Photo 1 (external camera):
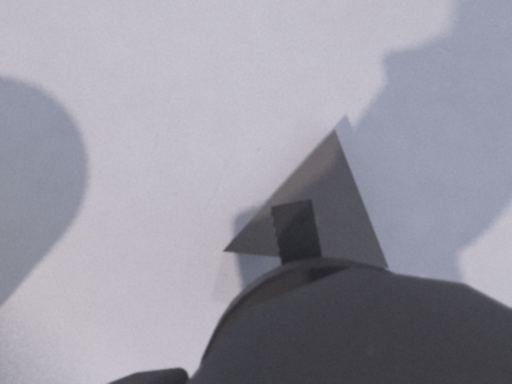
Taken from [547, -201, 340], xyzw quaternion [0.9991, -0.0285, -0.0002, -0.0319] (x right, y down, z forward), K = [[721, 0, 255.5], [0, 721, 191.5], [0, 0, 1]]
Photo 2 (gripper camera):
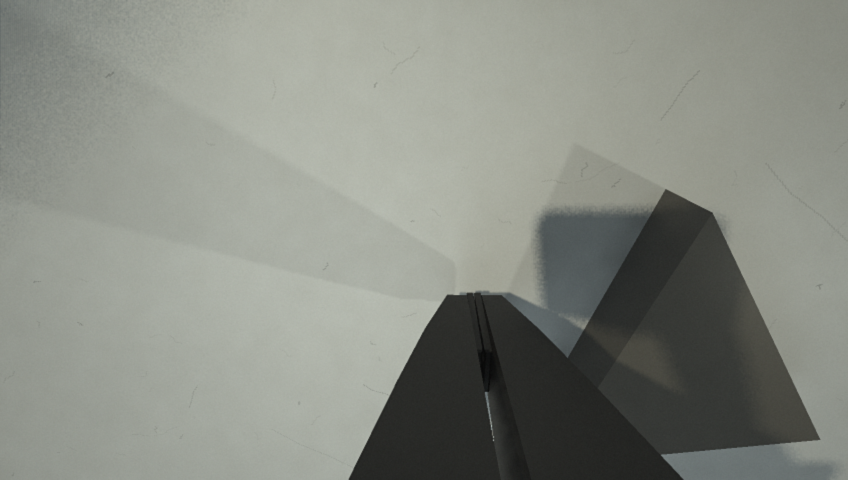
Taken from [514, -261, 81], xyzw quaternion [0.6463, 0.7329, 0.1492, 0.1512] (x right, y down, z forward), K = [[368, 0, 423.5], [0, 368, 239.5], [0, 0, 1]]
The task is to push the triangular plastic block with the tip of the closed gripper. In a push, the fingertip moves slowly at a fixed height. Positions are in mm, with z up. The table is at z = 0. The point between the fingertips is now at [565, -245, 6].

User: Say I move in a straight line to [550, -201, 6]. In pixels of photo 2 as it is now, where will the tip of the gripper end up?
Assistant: [672, 277]

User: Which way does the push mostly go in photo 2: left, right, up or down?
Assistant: right

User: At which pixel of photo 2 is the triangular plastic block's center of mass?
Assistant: [669, 365]

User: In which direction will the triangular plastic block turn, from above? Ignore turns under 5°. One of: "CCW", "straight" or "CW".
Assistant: CW
